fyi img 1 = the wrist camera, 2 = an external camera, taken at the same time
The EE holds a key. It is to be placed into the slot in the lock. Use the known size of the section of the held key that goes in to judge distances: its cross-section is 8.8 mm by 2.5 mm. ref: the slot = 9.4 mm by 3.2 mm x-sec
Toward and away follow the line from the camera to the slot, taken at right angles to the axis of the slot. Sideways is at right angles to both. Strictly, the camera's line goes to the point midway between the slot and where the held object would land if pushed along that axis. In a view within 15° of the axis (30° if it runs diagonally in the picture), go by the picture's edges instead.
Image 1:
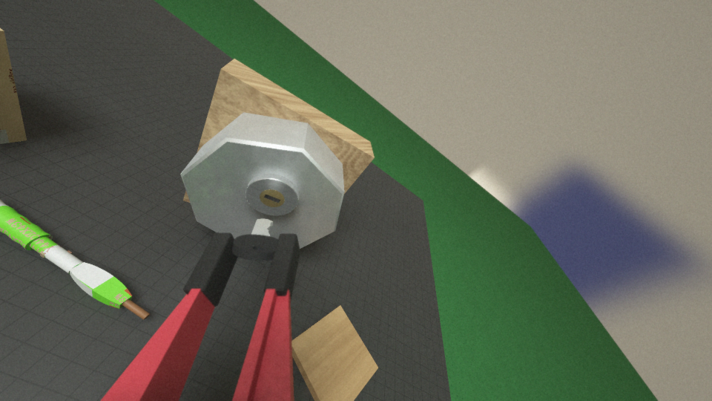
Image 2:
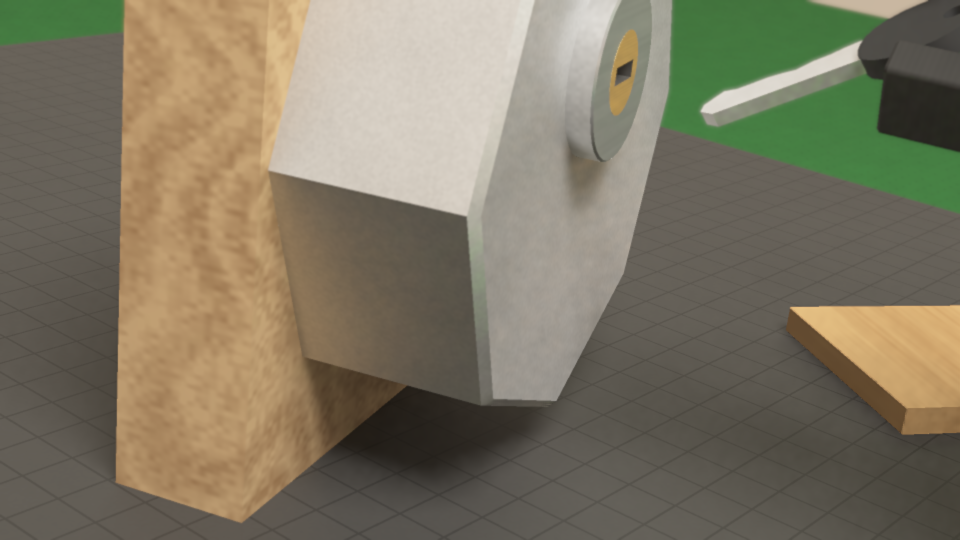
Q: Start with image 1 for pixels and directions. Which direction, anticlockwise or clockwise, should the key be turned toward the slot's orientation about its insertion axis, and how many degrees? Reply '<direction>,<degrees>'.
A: clockwise,14.9

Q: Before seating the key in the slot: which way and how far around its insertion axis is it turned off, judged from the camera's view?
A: counterclockwise 14.9°

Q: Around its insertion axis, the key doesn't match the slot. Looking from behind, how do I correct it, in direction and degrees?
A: Clockwise by 14.9°

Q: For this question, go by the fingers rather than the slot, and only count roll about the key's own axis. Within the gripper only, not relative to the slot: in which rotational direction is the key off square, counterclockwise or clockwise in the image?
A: Clockwise

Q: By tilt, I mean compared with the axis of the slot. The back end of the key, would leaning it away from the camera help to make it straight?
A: Yes

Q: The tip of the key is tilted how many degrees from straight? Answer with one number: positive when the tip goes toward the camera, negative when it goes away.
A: -31.8°

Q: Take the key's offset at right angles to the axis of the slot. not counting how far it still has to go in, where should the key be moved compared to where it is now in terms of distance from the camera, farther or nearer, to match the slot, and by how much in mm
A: nearer, 4 mm

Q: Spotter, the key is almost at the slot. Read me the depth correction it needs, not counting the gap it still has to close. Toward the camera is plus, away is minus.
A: +4 mm
